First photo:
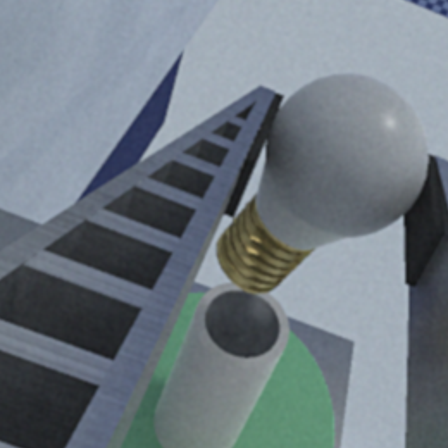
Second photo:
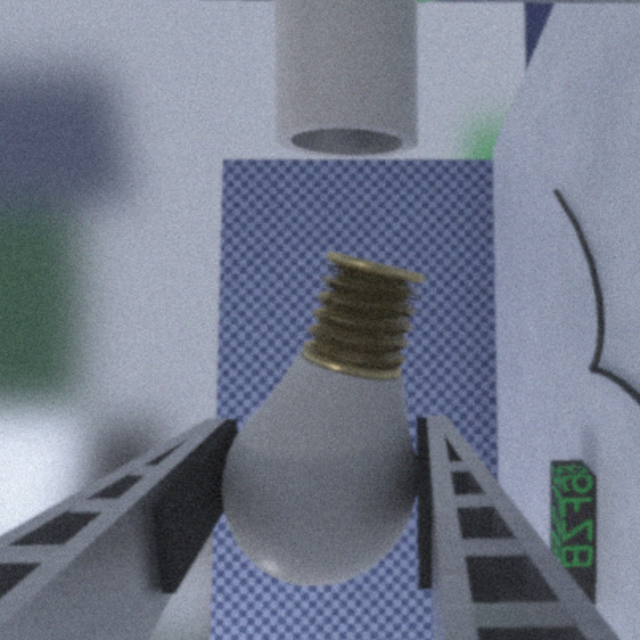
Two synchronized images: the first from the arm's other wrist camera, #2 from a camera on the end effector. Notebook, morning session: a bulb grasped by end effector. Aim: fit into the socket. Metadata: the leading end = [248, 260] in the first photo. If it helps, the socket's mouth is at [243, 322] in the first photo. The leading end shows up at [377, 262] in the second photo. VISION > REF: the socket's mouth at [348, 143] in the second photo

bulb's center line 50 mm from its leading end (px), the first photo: [390, 106]
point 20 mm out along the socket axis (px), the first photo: [269, 264]
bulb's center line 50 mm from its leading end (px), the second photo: [303, 556]
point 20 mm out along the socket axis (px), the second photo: [349, 268]
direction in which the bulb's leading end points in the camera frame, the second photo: [0.25, -0.97, -0.04]
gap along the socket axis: 19.1 mm
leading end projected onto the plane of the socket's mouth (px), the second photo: [376, 142]
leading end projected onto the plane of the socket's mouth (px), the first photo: [224, 316]
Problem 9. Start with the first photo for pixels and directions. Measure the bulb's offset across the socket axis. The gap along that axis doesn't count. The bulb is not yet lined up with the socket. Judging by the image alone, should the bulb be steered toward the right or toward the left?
Toward the right
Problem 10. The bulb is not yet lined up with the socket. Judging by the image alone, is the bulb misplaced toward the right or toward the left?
Toward the left
